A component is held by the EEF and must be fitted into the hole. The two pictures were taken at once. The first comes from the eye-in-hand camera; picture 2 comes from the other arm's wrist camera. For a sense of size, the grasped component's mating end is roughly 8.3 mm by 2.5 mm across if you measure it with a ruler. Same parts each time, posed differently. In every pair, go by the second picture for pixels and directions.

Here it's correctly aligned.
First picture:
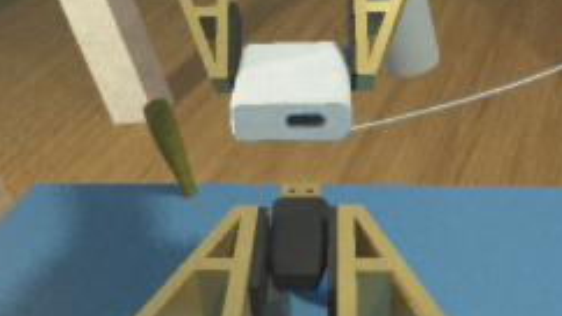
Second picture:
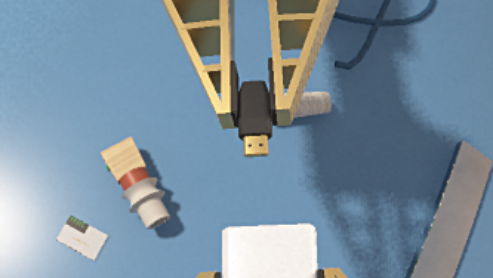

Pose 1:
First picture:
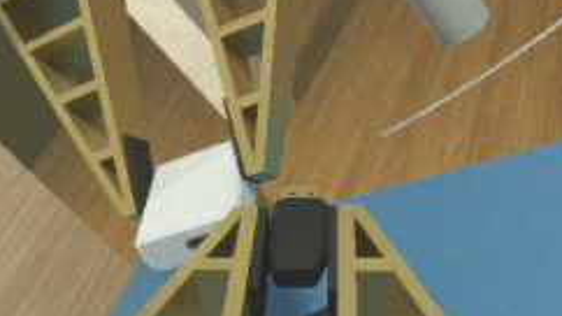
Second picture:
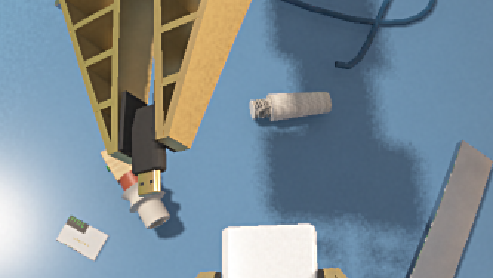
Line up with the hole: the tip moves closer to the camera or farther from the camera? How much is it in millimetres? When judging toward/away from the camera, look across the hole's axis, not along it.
6.5 mm farther

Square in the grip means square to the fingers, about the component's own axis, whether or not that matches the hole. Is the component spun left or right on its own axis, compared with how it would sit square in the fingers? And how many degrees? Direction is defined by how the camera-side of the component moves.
0.0°

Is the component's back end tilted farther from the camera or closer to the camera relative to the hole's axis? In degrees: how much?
6.1° closer

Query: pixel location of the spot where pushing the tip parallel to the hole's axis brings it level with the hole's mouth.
[147, 223]

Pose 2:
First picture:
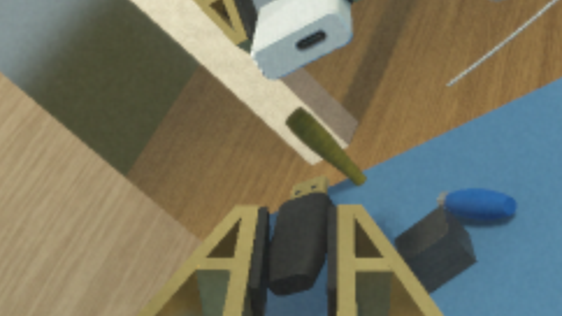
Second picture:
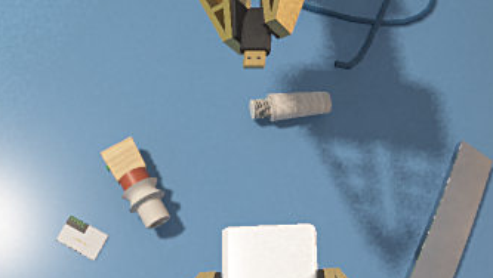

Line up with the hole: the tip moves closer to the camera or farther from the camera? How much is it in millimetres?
2.2 mm closer

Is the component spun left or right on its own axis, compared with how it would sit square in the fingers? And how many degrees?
26.8° right

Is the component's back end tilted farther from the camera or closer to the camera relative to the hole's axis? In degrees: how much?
0.8° closer

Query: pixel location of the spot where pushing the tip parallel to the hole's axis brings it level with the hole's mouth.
[258, 232]

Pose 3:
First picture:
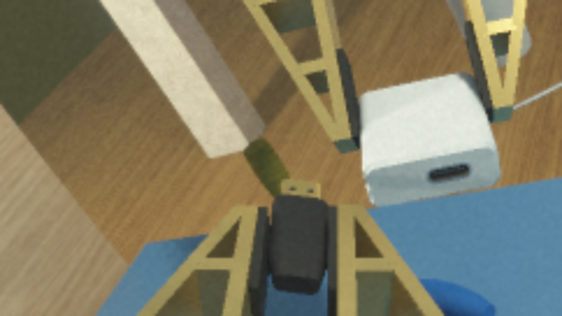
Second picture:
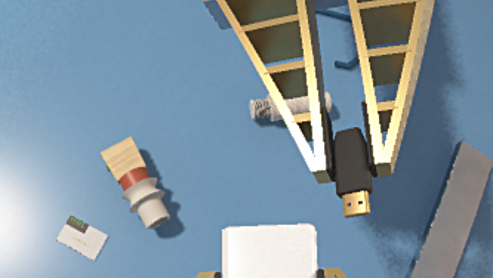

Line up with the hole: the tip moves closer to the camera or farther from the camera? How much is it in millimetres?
5.0 mm farther

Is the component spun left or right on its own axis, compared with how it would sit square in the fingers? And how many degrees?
10.5° left

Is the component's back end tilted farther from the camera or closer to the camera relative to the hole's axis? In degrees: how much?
2.1° farther

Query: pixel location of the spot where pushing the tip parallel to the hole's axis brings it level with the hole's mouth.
[357, 221]

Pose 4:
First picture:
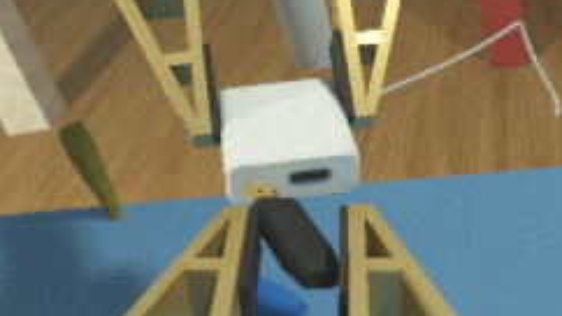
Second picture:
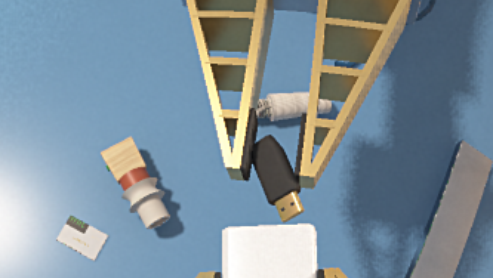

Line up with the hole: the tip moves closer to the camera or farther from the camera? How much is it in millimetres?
2.1 mm farther

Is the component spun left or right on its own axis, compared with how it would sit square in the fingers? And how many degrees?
29.4° left

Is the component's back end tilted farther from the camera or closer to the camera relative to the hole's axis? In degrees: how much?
4.2° farther

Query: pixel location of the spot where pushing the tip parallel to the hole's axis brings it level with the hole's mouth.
[293, 227]

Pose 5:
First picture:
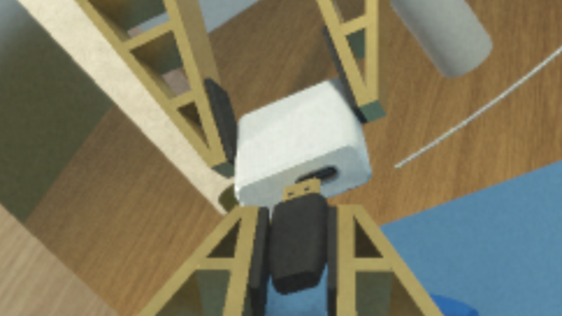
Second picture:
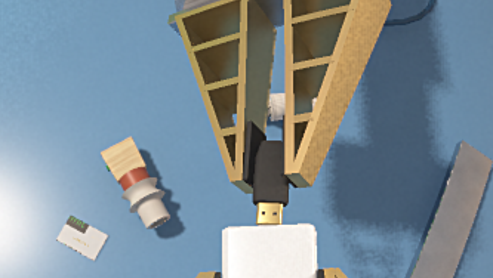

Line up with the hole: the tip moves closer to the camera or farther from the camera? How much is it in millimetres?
0.7 mm farther

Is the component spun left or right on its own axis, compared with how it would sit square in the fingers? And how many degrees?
20.5° right

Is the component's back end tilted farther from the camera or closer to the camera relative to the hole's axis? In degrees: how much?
1.1° farther

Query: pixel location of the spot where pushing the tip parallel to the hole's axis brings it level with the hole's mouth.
[268, 229]
